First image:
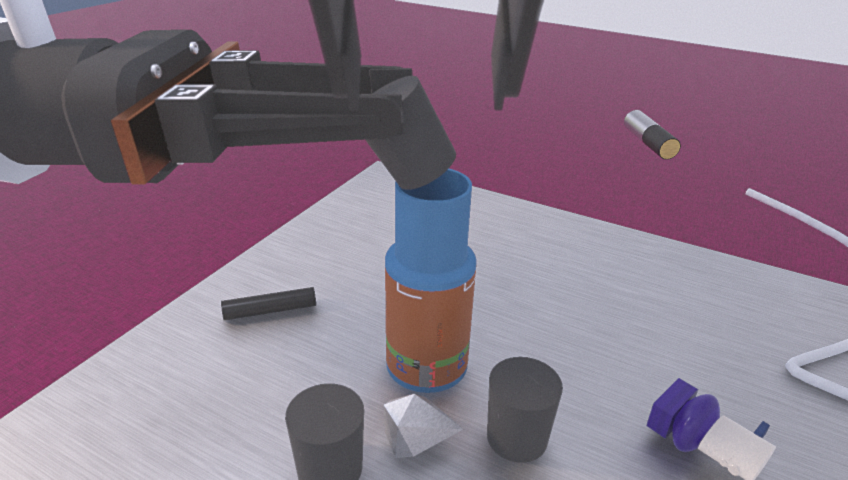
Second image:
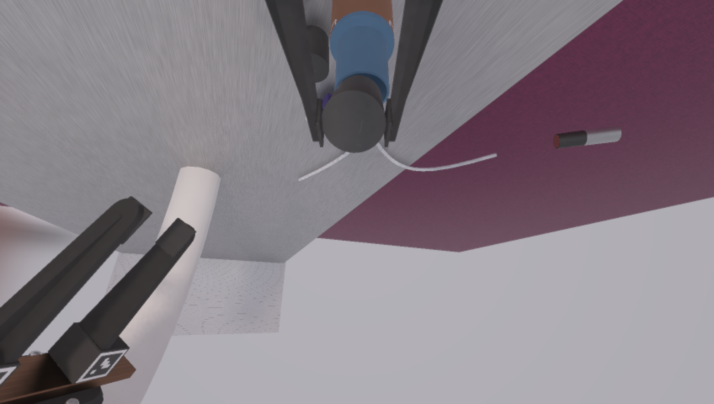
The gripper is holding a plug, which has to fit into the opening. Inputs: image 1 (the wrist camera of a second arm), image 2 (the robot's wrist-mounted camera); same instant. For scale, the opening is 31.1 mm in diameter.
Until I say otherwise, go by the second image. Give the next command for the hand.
Swing the plug's rear end 3° to the right and 30° away from the viewer, pivoting on its leading end. Shift the plug 2.3 mm to the right and 3.0 mm away from the viewer. Then guide it straight in.

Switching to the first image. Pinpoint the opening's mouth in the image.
(433, 183)

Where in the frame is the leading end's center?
(426, 168)

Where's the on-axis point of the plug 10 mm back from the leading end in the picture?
(415, 149)

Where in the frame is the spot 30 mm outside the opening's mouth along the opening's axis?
(435, 118)

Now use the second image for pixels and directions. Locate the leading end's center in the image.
(358, 100)

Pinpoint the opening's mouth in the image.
(362, 93)

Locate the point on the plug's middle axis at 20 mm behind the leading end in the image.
(355, 112)

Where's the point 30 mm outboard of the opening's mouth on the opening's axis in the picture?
(362, 133)

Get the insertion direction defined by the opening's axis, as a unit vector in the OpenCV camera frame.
[0.01, -0.93, 0.36]

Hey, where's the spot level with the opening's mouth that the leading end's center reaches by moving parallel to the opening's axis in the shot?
(358, 89)

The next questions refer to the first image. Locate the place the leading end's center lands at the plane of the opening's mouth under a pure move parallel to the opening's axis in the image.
(426, 185)

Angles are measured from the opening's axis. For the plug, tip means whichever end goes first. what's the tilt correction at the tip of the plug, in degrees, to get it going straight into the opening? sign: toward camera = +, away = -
+2°
